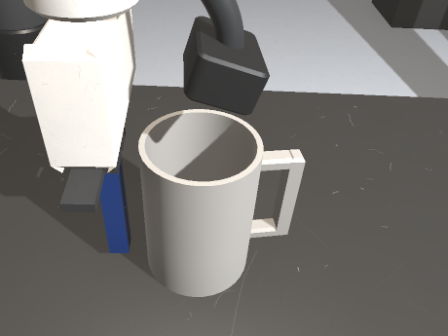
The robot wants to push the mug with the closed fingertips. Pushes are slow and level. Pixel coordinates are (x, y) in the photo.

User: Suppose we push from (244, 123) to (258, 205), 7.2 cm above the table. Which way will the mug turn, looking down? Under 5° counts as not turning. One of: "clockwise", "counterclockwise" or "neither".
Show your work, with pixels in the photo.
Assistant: In the photo, it goes mostly down.
The center of mass is at (208, 210). Projected to the push's height, it's at (210, 180).
The push's line passes right of the center of mass.
Pushing down, right of the center of mass, turns it clockwise.
Answer: clockwise
